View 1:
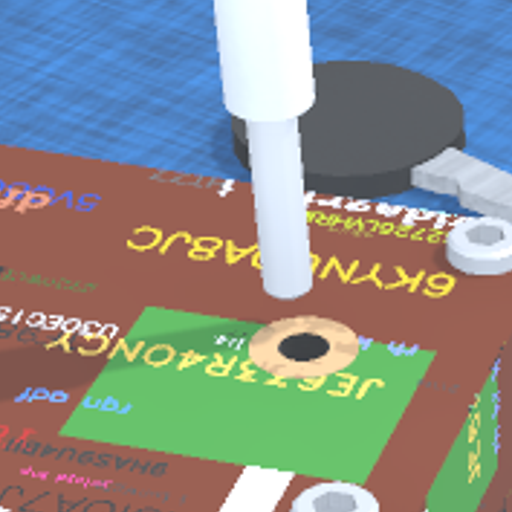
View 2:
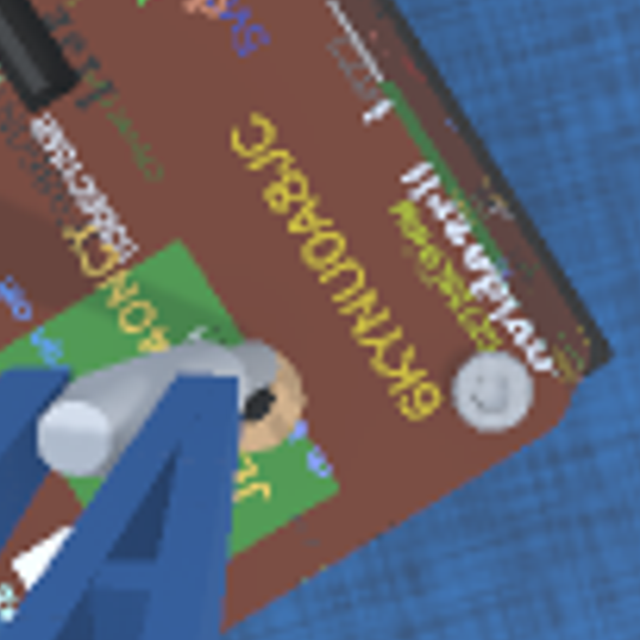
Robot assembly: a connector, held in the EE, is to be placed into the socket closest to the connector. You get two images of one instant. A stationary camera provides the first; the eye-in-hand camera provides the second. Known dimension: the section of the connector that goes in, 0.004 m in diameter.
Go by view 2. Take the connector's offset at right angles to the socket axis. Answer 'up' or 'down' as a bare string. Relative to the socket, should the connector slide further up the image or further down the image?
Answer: down
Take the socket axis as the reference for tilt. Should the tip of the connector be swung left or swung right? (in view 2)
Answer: It should be swung left.
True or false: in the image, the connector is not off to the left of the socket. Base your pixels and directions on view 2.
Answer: True
